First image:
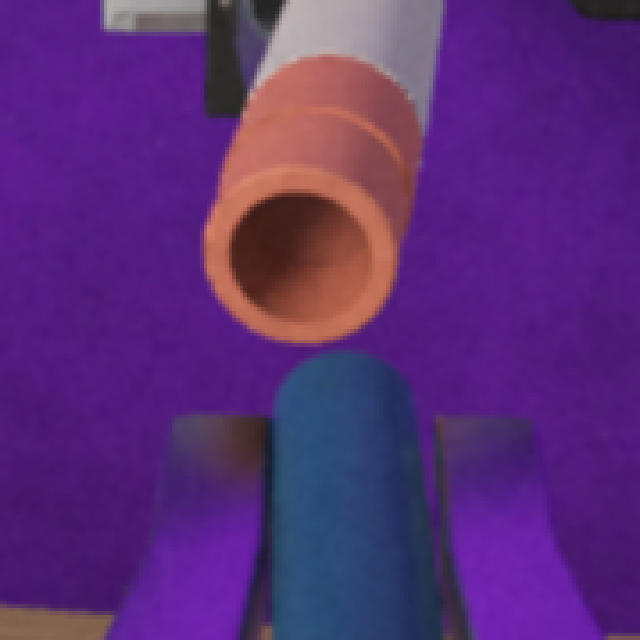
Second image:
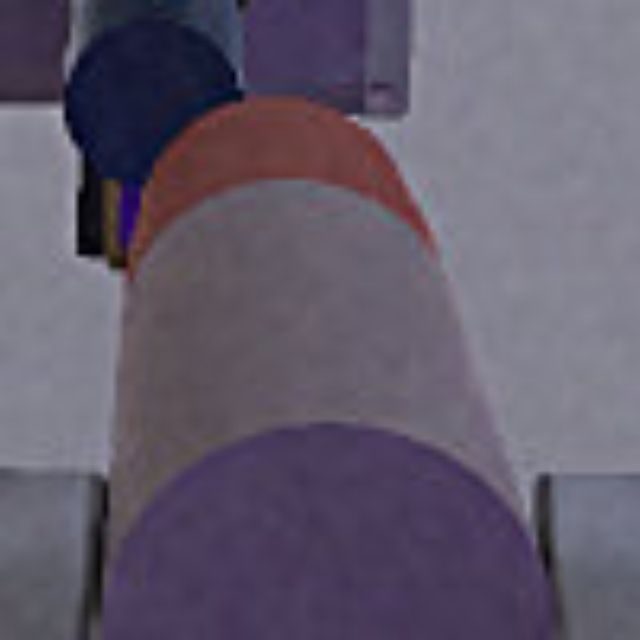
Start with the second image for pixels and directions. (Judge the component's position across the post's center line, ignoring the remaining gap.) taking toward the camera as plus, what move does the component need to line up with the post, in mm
+3.4 mm

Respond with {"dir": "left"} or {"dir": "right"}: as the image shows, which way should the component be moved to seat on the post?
{"dir": "left"}

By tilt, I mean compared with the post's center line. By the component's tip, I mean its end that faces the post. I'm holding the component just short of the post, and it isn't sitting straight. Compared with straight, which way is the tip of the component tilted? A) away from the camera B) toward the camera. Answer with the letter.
A
